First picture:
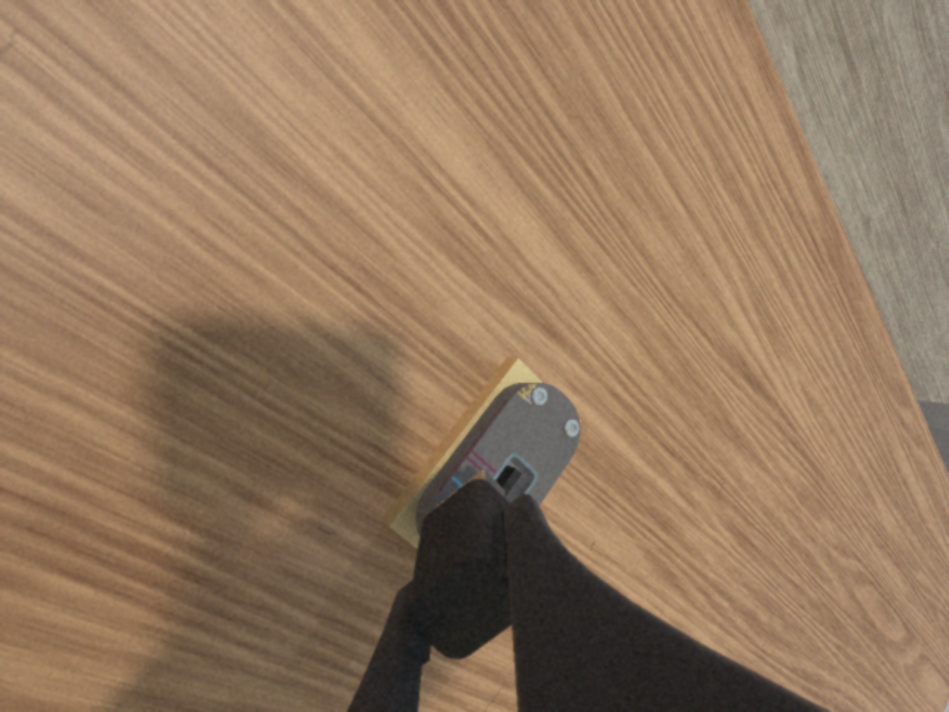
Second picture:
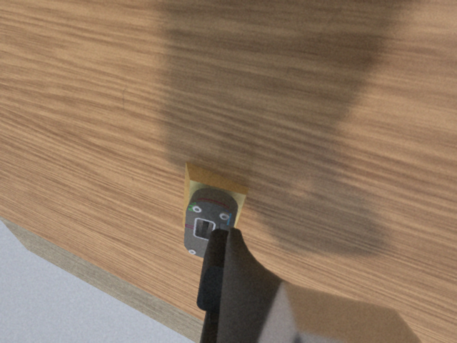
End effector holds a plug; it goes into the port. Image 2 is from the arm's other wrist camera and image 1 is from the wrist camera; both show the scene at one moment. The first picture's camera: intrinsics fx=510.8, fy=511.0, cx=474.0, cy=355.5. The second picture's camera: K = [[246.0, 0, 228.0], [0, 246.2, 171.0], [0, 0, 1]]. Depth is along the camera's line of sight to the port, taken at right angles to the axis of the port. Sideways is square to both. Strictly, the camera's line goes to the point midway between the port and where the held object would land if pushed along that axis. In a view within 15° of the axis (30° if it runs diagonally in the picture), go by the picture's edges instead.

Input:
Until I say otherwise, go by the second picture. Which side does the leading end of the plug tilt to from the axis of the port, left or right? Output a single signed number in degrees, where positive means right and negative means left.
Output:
-5
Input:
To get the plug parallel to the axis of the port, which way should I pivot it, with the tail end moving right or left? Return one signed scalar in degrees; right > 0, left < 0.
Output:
-5
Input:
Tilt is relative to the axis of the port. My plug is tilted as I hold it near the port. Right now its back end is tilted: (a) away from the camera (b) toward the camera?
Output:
b
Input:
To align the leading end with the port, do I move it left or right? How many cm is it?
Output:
Left, 1.00 cm
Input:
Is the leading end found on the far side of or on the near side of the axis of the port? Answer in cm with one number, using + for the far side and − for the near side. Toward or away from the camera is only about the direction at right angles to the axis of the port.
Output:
-0.85
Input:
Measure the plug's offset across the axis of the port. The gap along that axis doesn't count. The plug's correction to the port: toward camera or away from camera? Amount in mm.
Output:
Away from camera, 8.5 mm.
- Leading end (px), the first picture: [469, 500]
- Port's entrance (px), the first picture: [506, 491]
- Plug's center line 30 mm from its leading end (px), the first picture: [468, 597]
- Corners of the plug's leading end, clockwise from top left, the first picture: [432, 508], [483, 467], [506, 491], [456, 531]
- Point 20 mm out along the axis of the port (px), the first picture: [552, 511]
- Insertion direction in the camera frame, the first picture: [-0.41, 0.04, 0.91]
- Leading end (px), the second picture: [223, 239]
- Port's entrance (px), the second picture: [204, 229]
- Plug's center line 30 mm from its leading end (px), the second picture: [221, 285]
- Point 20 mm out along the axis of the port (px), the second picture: [191, 267]
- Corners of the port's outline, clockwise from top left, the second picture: [196, 218], [214, 223], [210, 240], [194, 235]
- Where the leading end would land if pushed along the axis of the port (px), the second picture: [226, 226]
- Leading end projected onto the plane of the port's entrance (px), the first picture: [457, 493]
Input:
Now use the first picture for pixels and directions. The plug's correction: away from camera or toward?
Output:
Away from the camera.
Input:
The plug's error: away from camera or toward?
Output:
Toward the camera.
